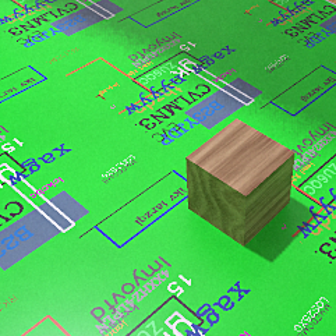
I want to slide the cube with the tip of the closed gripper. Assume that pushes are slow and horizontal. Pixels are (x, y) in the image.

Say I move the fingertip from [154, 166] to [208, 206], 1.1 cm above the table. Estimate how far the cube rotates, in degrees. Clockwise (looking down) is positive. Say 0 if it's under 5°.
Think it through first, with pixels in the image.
In the image, it goes mostly right.
The center of mass is at [240, 181]. Projected to the push's height, it's at [239, 193].
The push's line passes below the center of mass.
Pushing right, below the center of mass, turns it counterclockwise.
Answer: -29
